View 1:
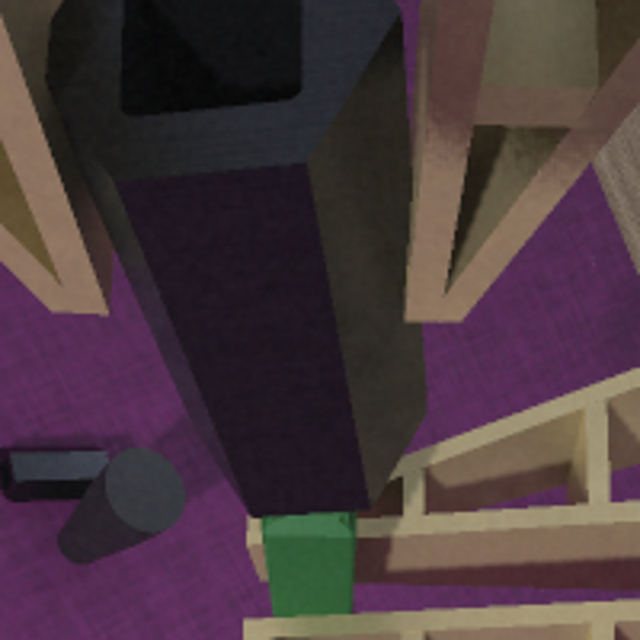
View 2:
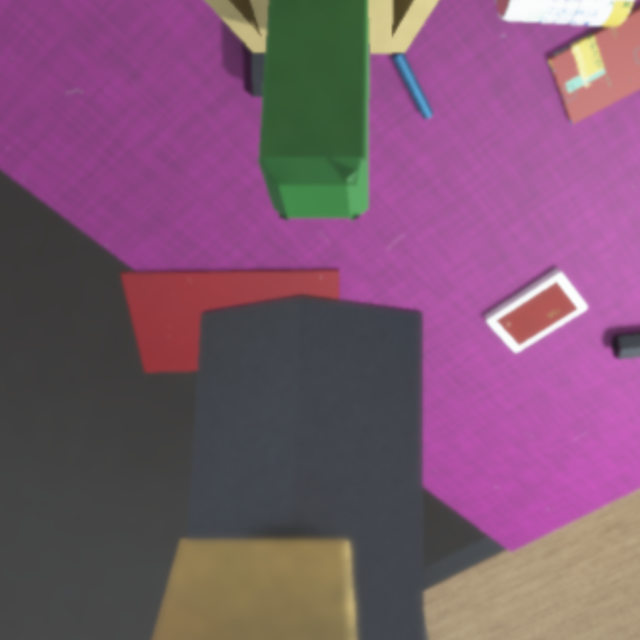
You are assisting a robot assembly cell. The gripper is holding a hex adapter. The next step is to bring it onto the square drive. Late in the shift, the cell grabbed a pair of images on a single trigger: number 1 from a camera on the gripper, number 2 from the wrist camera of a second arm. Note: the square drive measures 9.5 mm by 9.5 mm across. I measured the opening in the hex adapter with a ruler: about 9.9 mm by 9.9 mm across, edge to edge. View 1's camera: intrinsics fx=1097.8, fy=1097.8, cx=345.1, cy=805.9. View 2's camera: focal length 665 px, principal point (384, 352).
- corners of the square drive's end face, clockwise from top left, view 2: (267, 179), (356, 179), (359, 222), (280, 222)
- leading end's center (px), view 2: (319, 323)
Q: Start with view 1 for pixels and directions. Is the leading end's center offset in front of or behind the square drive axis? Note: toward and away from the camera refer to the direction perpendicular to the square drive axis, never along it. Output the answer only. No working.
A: in front
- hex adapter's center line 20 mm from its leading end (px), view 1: (269, 263)
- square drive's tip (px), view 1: (309, 483)
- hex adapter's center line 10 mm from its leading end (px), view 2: (316, 439)
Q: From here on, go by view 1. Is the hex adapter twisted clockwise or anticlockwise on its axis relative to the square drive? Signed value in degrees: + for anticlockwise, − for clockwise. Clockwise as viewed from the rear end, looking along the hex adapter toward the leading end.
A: 2
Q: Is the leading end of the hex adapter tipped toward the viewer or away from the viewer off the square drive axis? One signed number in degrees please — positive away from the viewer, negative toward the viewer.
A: -1
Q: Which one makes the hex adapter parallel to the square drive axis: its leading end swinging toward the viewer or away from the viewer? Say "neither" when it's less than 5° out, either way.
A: neither
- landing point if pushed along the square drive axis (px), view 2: (323, 200)
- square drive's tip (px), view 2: (316, 202)
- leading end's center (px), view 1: (310, 422)
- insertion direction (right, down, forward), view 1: [-0.01, 0.21, 0.98]
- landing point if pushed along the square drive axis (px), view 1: (312, 490)
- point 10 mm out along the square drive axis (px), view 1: (307, 428)
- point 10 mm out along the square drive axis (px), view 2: (312, 302)
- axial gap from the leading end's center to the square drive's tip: 12.1 mm
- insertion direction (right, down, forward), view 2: [0.00, -0.96, 0.29]
